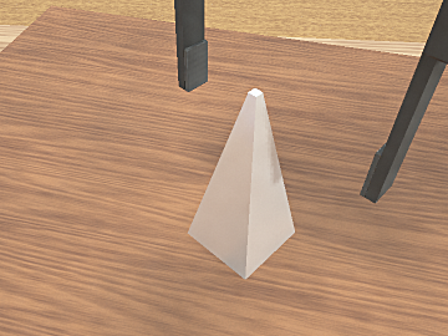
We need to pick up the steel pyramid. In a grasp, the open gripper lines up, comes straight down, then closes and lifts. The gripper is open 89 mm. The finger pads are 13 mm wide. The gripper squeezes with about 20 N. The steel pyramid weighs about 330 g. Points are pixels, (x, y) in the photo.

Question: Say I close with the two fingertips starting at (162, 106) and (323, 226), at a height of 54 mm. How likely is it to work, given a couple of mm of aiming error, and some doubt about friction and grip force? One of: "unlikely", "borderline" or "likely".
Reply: likely
